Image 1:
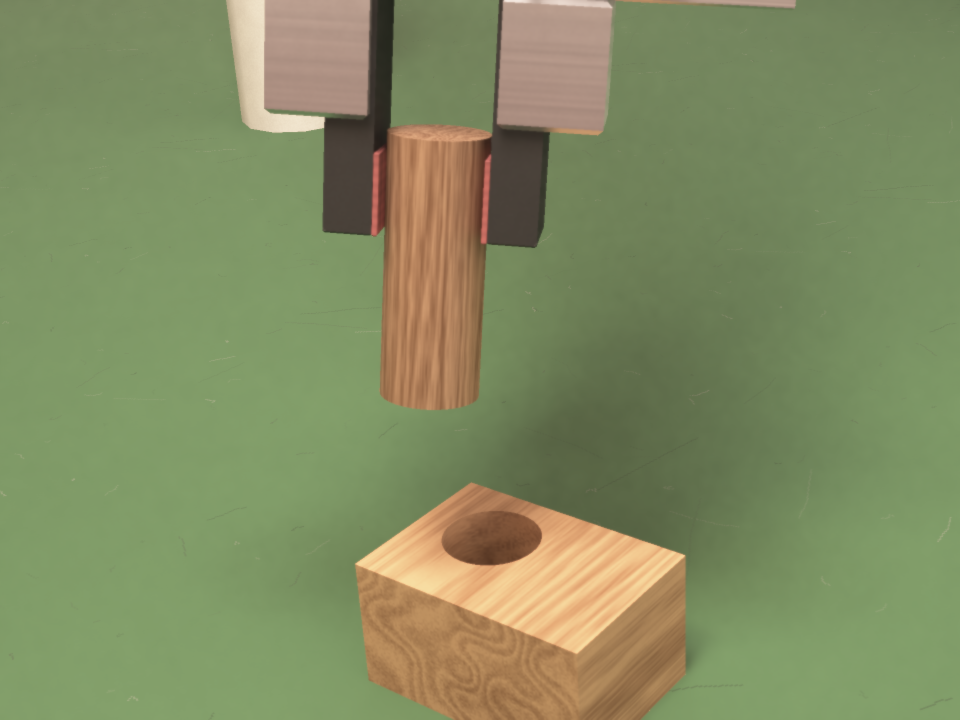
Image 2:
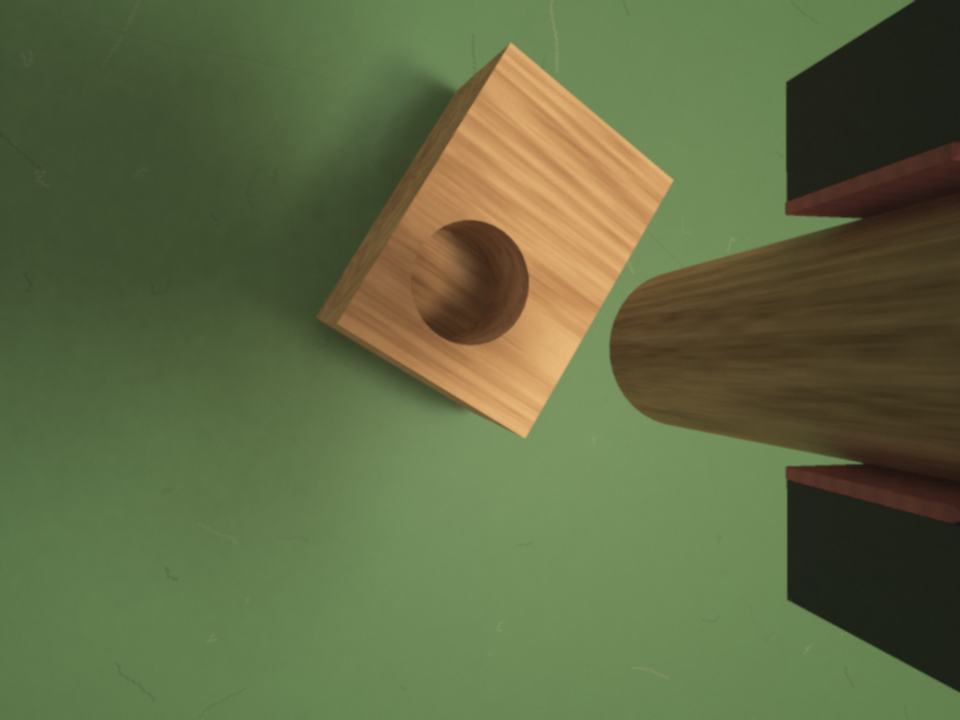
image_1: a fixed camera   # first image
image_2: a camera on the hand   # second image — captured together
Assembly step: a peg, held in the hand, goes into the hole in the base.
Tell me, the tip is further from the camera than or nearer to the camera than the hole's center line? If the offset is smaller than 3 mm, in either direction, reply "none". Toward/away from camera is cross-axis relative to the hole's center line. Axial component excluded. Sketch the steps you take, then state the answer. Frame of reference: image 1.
Image 1: tip at (429, 393), hole at (491, 537)
Image 2: tip at (682, 348), hole at (471, 283)
Let g be the gap along the axis, d the offset away from image 1's camera, and s the offset to the right in image 1
s ≈ -10.9 mm
In image 1 it looks 29.8 mm out along the axis: 0.84 g + 0.54 d + 0.01 s = 29.8
In image 2 it looks 27.0 mm out along the axis: 0.33 g - 0.94 d - 0.09 s = 27.0
Solving: g = 43.6 mm, d = -12.4 mm
=> nearer
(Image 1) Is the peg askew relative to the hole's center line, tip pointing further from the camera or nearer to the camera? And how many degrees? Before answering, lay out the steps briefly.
If it were straight, the peg would be seen about 63° from end-on
It's seen about 71° from end-on
Its rear end leans 71 - 63 = 8° further from the camera, so its tip points nearer to the camera
=> nearer, 8°
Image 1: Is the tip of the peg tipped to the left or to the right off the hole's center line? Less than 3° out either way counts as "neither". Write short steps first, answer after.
Tip at (429, 393)
50 mm back along its center line: (439, 147)
If it were straight, that would be at (408, 156)
The difference has a component of 30.5 px to the right
At about 5.25 px/mm, that's 30.5 / 5.25 = 5.8 mm
Its rear end leans asin(5.8 / 50) = 7° that way, so its tip points to the left
=> left
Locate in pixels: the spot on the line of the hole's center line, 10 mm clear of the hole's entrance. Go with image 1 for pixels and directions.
(489, 498)
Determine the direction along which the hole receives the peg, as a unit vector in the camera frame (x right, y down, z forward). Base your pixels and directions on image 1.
[0.06, 0.90, 0.43]
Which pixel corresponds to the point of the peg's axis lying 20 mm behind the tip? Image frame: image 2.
(776, 345)
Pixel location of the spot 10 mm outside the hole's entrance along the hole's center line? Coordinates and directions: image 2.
(491, 282)
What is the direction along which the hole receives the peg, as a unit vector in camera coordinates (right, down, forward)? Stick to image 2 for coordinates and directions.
[-0.34, -0.09, 0.94]
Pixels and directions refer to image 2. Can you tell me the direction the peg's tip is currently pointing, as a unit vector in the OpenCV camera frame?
[-0.19, 0.00, 0.98]
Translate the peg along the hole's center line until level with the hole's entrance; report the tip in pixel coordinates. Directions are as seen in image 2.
(542, 331)
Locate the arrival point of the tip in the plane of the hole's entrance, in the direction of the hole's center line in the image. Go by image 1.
(444, 572)
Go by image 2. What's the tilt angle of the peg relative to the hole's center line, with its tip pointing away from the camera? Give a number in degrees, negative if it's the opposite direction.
9
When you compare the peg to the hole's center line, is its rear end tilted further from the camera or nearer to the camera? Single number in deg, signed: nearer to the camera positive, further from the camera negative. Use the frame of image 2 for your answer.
9
